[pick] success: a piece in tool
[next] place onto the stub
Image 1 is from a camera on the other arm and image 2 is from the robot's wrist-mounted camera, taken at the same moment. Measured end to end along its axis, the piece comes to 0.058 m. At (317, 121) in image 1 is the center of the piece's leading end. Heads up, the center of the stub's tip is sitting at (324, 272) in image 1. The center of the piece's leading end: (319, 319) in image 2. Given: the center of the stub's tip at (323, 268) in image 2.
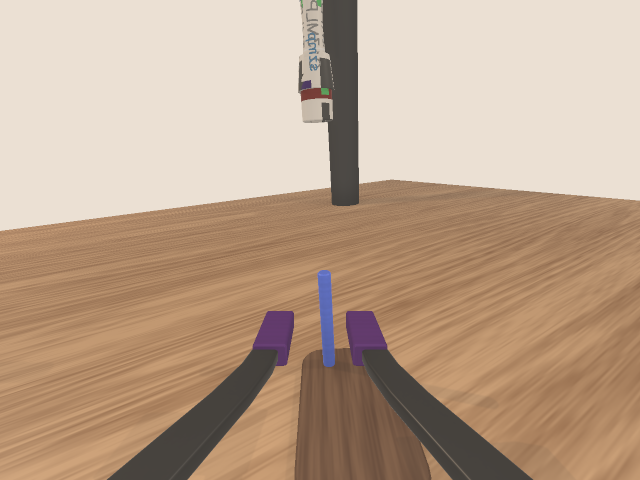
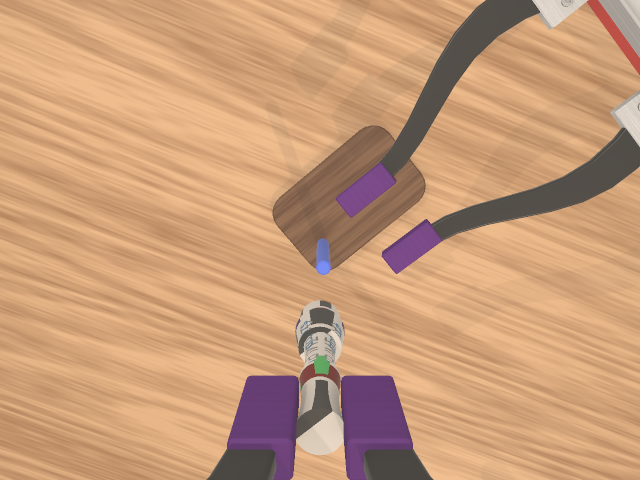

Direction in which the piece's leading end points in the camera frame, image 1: [0.06, 0.95, 0.30]
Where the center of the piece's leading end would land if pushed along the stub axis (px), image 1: (326, 270)
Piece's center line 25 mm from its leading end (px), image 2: (319, 354)
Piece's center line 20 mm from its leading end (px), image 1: (314, 58)
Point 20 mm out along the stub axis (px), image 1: (321, 226)
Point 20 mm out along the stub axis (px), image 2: (323, 281)
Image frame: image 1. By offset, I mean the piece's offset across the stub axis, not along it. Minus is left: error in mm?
1 mm
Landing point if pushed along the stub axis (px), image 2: (319, 268)
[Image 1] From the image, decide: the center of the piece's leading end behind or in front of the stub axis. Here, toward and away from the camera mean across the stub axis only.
Behind
